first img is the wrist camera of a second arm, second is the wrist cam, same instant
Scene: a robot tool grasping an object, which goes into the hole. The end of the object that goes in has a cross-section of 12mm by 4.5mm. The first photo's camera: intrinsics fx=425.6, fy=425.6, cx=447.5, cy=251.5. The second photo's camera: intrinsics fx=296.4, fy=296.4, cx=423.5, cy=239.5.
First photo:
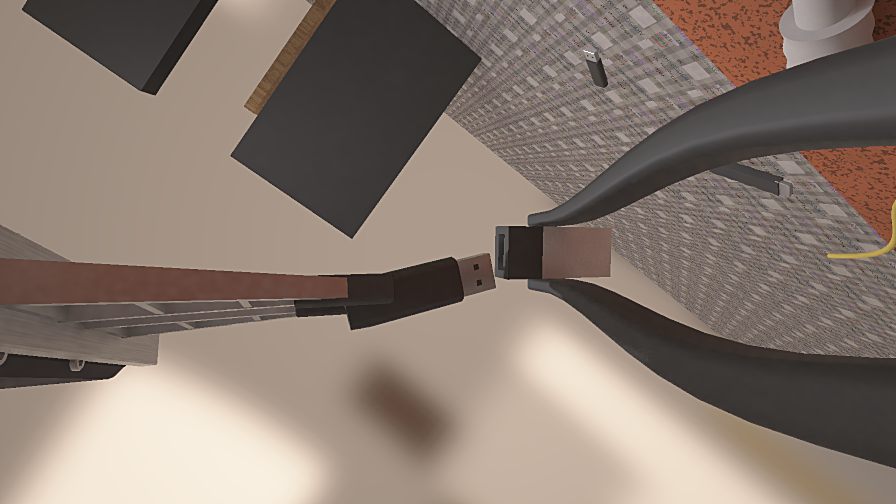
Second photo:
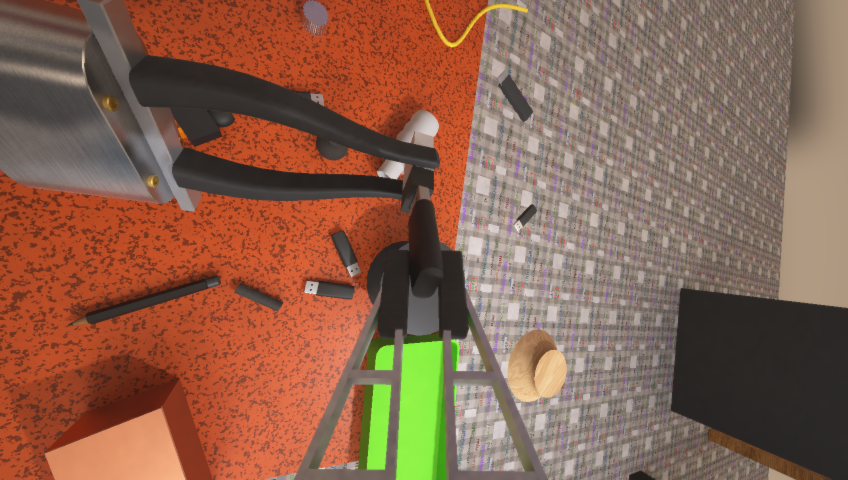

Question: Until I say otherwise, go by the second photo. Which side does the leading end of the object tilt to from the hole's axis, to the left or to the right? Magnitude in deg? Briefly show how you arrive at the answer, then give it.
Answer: Leading end at [419, 198]
30 mm back along its center line: [423, 243]
If it were straight, that would be at [417, 255]
The difference has a component of 5.5 px to the right
At about 2.79 px/mm, that's 5.5 / 2.79 = 2.0 mm
Its tail end leans asin(2.0 / 30) = 4° that way, so its leading end points to the left
Final answer: Left, 4°
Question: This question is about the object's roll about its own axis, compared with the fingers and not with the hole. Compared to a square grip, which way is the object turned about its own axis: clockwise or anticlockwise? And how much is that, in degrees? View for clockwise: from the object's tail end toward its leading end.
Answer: Clockwise, 18°
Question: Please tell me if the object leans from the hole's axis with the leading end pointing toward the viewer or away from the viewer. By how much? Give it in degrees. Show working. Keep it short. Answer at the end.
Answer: If it were straight, the object would be seen about 44° from end-on
It's seen about 32° from end-on
Its tail end leans 44 - 32 = 12° toward the viewer, so its leading end points away from the viewer
Final answer: Away, 12°
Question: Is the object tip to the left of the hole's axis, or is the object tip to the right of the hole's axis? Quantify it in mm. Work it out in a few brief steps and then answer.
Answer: Leading end at [419, 198], hole at [416, 201]
Gap along the axis ≈ 4.2 mm
Pushed straight in, it lands at [419, 191]
Its miss has a component of 2.4 px to the right
Scale that way ≈ 2.24 px/mm
Offset = 2.4 / 2.24 = 1.1 mm
Final answer: Right, 1.1 mm
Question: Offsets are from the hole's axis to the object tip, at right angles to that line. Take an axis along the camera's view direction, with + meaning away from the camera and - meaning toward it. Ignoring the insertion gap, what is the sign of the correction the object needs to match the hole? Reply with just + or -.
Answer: +
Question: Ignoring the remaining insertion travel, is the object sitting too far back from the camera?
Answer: No.
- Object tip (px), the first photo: [490, 270]
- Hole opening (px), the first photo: [501, 252]
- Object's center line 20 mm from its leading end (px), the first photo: [434, 284]
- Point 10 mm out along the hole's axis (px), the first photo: [474, 252]
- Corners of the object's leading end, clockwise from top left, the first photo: [484, 252], [489, 253], [496, 288], [491, 286]
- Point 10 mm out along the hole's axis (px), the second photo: [416, 217]
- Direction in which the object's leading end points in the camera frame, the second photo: [-0.06, -0.64, 0.77]
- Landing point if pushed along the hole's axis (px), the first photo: [501, 269]
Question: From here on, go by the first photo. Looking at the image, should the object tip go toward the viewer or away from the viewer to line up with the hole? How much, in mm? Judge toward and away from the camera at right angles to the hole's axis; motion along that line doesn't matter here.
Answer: Away, 0.3 mm
